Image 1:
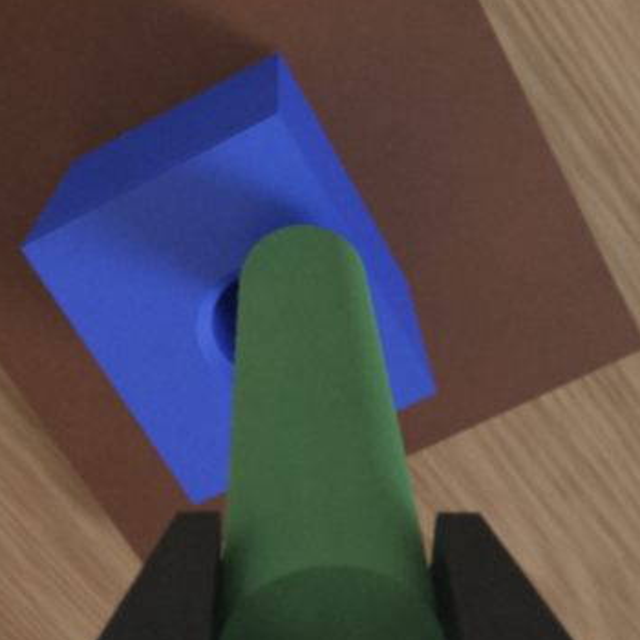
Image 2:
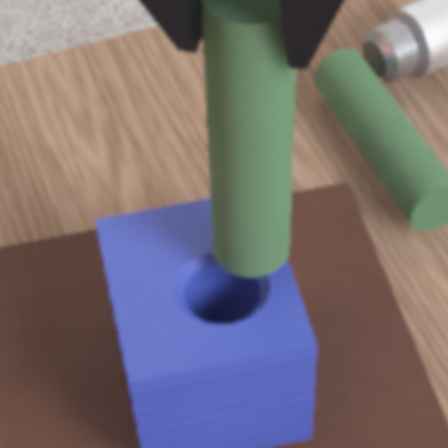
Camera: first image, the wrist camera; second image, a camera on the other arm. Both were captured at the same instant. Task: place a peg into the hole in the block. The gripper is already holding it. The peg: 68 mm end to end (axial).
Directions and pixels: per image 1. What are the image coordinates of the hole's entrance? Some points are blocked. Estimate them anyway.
(271, 329)
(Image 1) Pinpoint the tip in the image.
(302, 283)
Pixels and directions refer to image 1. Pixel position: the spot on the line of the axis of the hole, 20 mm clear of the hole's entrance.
(270, 403)
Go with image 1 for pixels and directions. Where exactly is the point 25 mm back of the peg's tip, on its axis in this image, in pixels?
(309, 374)
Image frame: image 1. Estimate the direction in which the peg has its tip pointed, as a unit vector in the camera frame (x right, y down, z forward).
[-0.01, -0.32, 0.95]
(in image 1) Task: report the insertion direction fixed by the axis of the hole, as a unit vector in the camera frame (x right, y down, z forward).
[0.00, -0.32, 0.95]
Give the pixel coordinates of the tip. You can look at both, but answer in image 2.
(251, 247)
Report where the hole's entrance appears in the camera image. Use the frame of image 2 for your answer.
(222, 287)
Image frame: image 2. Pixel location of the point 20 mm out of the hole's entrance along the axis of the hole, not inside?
(218, 227)
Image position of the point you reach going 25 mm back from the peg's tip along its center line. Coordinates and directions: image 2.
(250, 168)
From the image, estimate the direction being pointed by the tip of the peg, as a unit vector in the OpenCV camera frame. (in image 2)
[0.02, 0.61, 0.79]
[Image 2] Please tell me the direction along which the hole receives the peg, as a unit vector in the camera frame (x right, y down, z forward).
[0.03, 0.61, 0.79]
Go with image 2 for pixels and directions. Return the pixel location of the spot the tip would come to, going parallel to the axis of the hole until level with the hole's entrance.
(251, 260)
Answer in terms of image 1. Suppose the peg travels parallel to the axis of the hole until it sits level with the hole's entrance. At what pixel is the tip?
(302, 270)
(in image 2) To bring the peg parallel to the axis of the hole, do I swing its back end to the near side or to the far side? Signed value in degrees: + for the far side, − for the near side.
0.1
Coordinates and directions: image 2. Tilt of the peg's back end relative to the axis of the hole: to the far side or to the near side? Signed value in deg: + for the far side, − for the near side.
-0.1
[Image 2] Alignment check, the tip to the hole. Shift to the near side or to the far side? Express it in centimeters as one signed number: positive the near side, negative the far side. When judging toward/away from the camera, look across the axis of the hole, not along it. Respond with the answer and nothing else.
0.77
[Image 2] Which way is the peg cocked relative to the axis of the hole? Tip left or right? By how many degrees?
0.8 deg left
